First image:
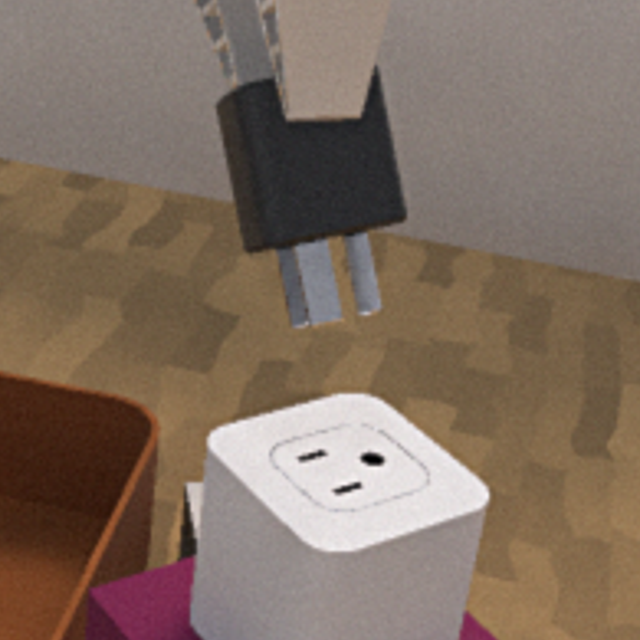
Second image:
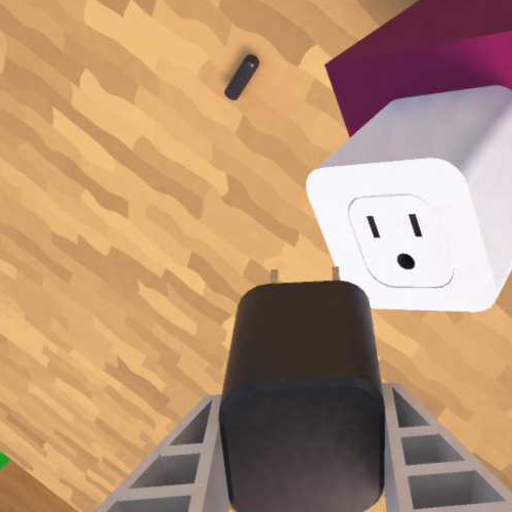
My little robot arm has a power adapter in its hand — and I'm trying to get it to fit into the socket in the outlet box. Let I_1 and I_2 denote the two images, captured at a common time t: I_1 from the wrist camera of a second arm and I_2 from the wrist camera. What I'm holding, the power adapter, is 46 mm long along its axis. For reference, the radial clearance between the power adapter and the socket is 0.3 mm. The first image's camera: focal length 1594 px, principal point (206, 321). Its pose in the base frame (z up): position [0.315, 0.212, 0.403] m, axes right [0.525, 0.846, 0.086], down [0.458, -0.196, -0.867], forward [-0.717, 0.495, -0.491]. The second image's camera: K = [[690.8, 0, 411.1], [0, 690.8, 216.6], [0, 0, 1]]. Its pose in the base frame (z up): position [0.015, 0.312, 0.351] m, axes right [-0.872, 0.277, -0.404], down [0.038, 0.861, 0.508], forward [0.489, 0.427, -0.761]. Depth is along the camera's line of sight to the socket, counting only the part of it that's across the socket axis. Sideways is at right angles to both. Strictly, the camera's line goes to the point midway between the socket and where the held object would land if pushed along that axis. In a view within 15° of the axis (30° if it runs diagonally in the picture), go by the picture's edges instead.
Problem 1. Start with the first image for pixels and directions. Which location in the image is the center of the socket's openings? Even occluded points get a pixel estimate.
(349, 466)

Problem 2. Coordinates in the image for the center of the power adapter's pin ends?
(341, 319)

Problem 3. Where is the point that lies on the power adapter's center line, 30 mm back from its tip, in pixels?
(311, 165)

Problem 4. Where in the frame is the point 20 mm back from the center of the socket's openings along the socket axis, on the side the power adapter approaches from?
(362, 384)

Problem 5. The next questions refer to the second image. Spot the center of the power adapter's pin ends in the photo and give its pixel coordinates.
(306, 300)

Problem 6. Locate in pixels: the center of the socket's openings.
(399, 242)

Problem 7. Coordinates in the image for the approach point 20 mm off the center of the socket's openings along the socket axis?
(365, 287)

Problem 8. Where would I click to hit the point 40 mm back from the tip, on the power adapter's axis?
(305, 429)

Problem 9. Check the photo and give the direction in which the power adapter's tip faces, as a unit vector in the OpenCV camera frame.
[-0.13, -0.42, 0.90]

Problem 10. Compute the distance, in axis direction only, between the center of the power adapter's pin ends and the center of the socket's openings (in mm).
38.1 mm

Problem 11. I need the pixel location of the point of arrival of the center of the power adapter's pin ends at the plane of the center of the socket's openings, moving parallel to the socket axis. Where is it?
(383, 212)

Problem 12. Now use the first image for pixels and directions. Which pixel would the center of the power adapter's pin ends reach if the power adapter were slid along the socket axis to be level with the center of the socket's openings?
(317, 481)

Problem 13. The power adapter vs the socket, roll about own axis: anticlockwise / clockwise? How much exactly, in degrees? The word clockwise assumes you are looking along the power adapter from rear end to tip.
clockwise, 17 degrees

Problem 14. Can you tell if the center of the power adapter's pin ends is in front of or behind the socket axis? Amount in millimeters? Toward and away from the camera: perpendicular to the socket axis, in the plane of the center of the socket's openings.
in front, 7.5 mm

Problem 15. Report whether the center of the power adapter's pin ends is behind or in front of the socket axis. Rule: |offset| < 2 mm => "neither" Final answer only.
in front

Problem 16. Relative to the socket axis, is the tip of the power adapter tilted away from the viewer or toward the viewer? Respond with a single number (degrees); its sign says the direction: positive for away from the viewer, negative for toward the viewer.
-26

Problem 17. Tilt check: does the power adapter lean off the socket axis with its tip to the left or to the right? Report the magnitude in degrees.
right, 20 degrees

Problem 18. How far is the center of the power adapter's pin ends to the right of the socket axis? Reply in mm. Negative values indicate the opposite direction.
-6.0

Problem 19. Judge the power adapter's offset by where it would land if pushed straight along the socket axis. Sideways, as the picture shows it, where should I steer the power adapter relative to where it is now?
Further right
